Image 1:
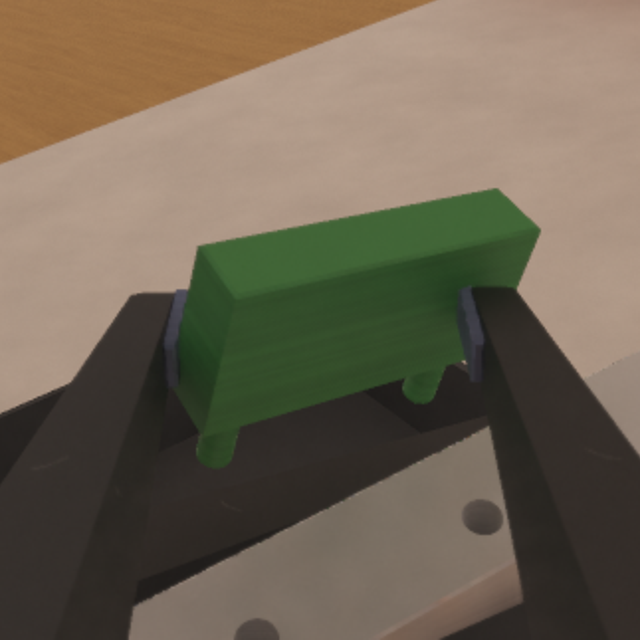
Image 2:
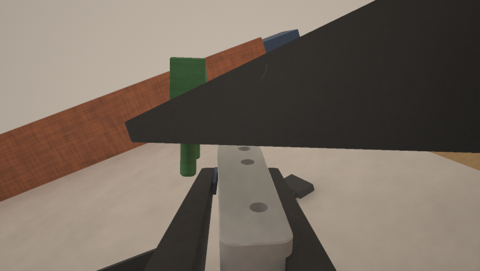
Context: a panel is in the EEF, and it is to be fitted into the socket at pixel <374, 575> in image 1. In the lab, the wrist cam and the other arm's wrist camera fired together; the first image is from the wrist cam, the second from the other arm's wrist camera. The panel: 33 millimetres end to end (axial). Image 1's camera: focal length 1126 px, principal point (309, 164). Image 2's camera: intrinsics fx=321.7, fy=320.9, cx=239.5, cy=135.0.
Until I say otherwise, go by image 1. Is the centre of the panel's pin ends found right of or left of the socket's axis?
left
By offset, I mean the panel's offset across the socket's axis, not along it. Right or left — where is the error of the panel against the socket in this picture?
Left
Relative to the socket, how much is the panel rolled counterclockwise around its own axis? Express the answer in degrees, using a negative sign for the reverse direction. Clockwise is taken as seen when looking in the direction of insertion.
1
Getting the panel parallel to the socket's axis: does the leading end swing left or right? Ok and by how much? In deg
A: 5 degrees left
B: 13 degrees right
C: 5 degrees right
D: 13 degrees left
B
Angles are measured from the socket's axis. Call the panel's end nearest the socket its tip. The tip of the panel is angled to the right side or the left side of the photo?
It is angled to the left side.
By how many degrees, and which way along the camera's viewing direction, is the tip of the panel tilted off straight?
5° toward the camera
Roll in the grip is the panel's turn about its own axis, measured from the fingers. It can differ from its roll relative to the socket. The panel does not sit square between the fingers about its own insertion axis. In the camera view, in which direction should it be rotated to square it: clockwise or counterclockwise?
Clockwise
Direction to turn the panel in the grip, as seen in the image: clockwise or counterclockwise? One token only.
clockwise
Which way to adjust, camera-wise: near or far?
Near.
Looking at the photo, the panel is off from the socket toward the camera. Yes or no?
No
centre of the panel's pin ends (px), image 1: (320, 424)
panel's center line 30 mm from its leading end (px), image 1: (375, 255)
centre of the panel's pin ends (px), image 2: (191, 165)
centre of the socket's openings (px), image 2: (252, 181)
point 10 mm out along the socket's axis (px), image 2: (252, 154)
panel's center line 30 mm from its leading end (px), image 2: (192, 77)
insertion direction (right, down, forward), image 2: [0.00, 0.95, 0.32]
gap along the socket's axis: 4.6 mm
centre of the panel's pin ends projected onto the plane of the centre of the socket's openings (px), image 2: (192, 178)
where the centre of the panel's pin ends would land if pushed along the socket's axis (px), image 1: (321, 445)
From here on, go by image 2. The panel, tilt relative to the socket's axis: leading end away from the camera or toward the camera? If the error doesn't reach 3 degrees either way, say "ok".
toward
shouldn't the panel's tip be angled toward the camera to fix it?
no
